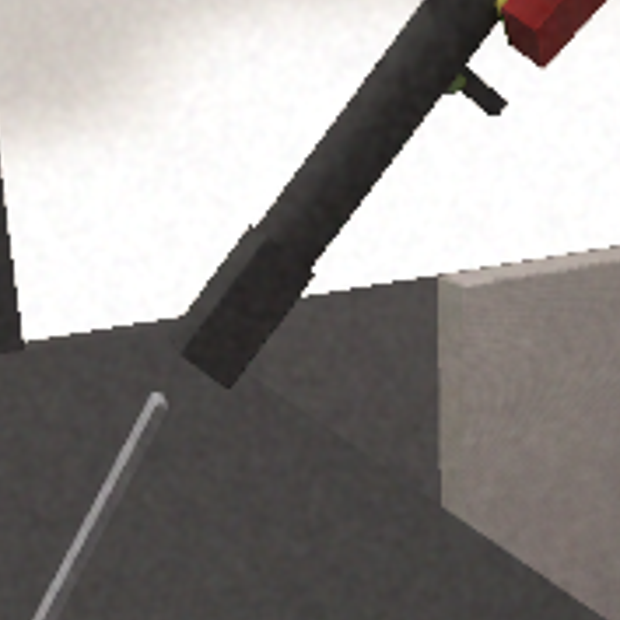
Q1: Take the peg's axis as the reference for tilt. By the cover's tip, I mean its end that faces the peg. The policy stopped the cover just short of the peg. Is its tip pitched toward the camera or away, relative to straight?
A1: Its tip is pitched toward the camera.
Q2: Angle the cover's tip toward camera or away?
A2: away
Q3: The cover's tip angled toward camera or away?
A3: toward
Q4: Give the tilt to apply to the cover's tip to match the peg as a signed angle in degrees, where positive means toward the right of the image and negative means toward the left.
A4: +8.8°
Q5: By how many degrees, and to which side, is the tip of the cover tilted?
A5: 8.8° to the left
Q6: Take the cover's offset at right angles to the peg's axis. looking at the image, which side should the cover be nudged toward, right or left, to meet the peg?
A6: left
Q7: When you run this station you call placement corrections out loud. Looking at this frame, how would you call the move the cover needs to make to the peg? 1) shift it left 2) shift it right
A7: 1
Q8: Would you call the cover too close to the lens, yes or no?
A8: Yes
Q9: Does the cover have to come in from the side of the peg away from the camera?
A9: No
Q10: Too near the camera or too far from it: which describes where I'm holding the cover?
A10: Too near the camera.
